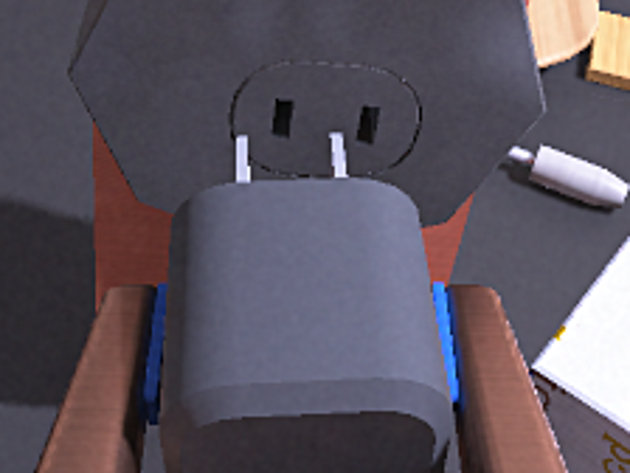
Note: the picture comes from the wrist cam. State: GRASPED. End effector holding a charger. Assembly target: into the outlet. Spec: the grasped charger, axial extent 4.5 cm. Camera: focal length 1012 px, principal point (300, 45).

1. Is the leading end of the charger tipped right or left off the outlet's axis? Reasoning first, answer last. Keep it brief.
Leading end at (288, 149)
30 mm back along its center line: (300, 342)
If it were straight, that would be at (288, 330)
The difference has a component of 11.8 px right
At about 8.88 px/mm, that's 11.8 / 8.88 = 1.3 mm
Its rear end leans asin(1.3 / 30) = 2° that way, so its leading end points left
So: Left
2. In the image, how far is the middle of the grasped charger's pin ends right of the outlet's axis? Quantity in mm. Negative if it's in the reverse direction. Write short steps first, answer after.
Leading end at (288, 149), outlet at (325, 122)
Gap along the axis ≈ 11.5 mm
Pushed straight in, it lands at (289, 96)
Its miss has a component of 35.7 px left
Scale that way ≈ 6.83 px/mm
Offset = 35.7 / 6.83 = 5.2 mm
So: -5.2
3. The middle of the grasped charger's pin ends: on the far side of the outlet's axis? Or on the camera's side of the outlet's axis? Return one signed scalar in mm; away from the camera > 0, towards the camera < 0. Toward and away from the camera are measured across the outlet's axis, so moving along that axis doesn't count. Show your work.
Leading end at (288, 149), outlet at (325, 122)
Gap along the axis ≈ 11.5 mm
Pushed straight in, it lands at (289, 96)
Its miss has a component of 27.3 px towards the camera
Scale that way ≈ 5.26 px/mm
Offset = 27.3 / 5.26 = 5.2 mm
So: -5.2
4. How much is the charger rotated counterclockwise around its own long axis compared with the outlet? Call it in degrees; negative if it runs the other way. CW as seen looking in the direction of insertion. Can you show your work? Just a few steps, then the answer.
Across its leading end, its midline runs from (236, 151) to (340, 147)
Matched to the outlet, that would run from (236, 147) to (340, 151)
So it's rolled about 6° counterclockwise
So: +6
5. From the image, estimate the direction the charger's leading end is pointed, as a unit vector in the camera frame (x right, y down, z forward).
[-0.05, -0.65, 0.76]
